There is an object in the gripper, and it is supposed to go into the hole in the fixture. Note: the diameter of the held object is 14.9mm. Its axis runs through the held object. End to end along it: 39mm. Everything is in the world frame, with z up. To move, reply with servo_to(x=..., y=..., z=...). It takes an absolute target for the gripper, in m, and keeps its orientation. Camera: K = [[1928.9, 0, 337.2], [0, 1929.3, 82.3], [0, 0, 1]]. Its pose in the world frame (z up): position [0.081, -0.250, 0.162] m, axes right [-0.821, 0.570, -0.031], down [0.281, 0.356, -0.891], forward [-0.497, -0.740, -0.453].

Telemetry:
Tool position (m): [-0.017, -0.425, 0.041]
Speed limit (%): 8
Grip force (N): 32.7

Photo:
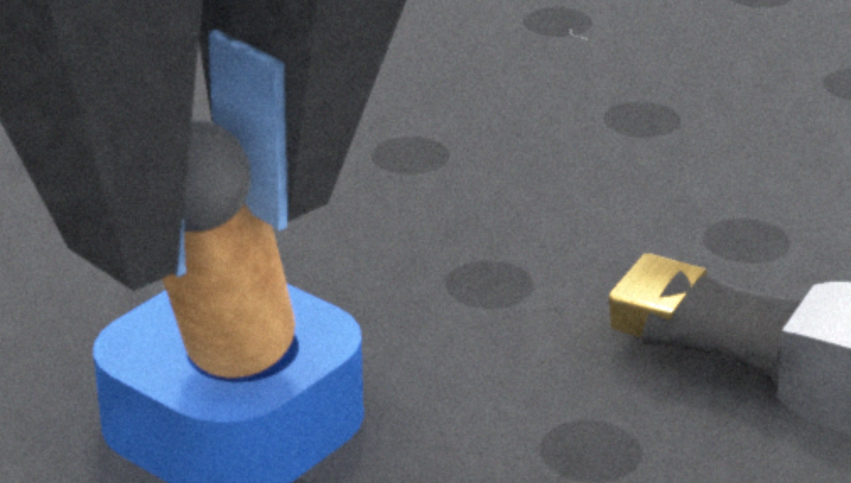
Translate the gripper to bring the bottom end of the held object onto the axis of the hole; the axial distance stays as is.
servo_to(x=-0.019, y=-0.429, z=0.041)
